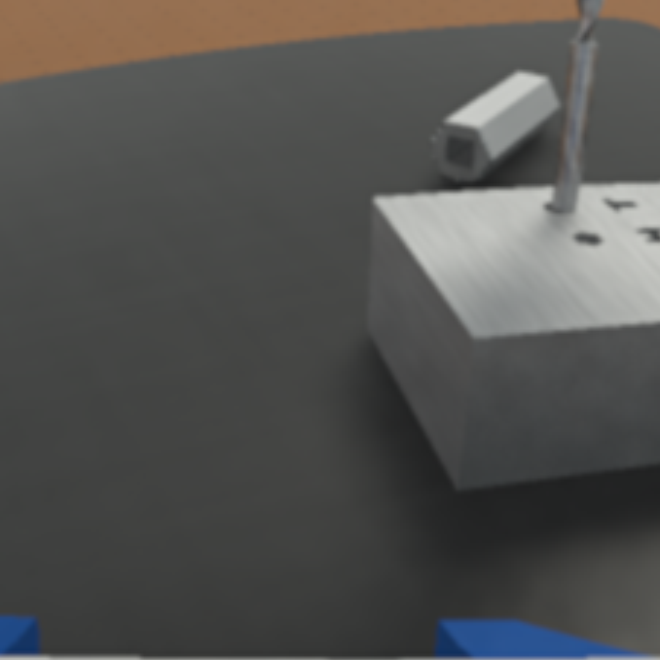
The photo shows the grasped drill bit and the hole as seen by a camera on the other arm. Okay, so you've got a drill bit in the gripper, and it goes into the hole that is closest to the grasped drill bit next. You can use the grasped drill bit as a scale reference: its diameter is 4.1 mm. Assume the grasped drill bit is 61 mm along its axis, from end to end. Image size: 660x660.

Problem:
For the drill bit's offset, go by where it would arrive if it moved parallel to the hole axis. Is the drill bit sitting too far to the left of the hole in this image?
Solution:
No

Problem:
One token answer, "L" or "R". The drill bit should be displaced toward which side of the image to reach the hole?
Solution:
L

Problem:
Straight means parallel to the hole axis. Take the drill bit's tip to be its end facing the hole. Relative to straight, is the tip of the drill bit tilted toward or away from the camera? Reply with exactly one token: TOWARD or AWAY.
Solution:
TOWARD

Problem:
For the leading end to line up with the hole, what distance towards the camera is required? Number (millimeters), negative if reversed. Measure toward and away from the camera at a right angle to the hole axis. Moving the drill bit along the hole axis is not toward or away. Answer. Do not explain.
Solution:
-2
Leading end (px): (563, 210)
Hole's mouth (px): (557, 207)
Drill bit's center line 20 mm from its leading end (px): (579, 87)
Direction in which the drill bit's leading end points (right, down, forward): [-0.04, 0.85, 0.52]
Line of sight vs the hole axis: 67°

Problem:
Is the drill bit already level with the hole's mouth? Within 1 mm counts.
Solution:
Yes
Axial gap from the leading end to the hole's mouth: 0 mm
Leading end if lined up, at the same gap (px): (557, 205)
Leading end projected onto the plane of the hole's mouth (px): (563, 212)
